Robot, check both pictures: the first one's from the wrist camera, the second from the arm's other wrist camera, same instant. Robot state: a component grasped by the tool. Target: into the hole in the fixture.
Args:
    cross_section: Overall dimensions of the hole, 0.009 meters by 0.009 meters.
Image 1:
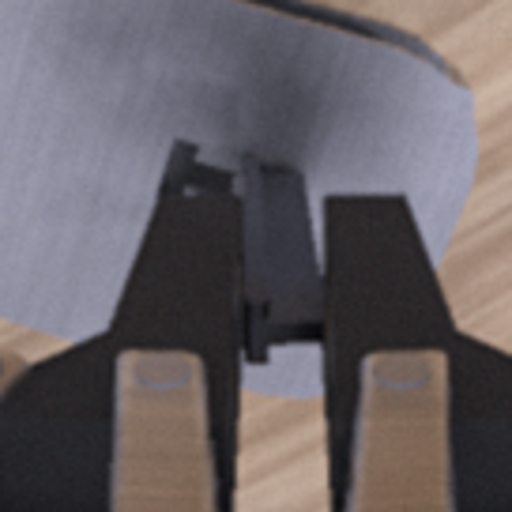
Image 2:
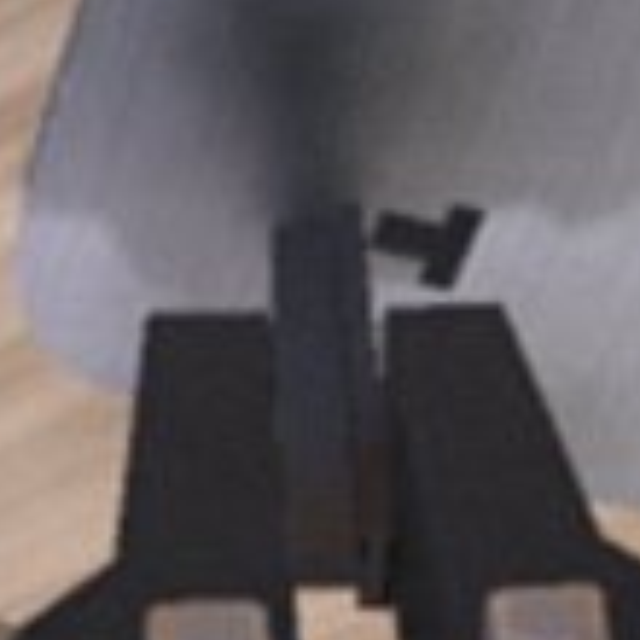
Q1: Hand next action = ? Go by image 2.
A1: Swing the component's rear end 2° nearer to the camera, pivoting on its tip. Roll it 18° clockwise, as seen from its rear end. Shift the component 9.1 mm to the right and 2.2 mm further from the camera. Then guide it straight in.
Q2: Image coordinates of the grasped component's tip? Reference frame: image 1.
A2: [272, 183]
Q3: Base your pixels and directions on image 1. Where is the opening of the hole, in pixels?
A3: [198, 177]
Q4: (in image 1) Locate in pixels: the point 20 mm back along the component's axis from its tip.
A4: [278, 247]
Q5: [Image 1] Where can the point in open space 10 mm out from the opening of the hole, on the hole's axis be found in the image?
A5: [194, 210]
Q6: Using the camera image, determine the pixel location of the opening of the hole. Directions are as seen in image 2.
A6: [422, 241]
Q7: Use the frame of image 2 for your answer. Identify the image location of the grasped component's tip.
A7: [314, 238]
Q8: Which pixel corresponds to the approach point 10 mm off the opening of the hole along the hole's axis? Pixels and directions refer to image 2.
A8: [434, 307]
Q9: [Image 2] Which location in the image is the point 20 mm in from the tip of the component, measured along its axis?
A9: [324, 387]
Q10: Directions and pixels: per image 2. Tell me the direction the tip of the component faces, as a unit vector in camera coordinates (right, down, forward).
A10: [0.03, -0.42, 0.91]
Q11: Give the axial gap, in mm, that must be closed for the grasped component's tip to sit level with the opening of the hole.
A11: 0.3 mm
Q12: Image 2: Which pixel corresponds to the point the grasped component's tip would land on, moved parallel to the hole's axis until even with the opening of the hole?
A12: [314, 237]
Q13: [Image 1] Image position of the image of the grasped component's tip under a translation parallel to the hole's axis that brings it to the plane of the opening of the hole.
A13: [272, 183]
